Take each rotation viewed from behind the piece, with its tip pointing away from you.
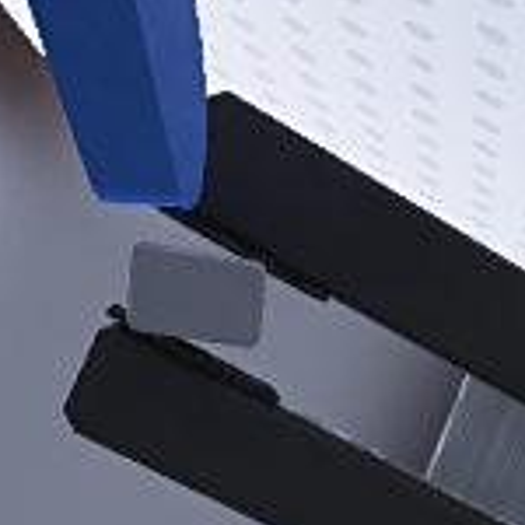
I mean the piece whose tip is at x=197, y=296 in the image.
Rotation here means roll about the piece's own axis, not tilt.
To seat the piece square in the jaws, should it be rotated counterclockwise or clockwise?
Counterclockwise
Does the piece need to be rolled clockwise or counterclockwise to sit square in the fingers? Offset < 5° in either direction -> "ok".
Counterclockwise
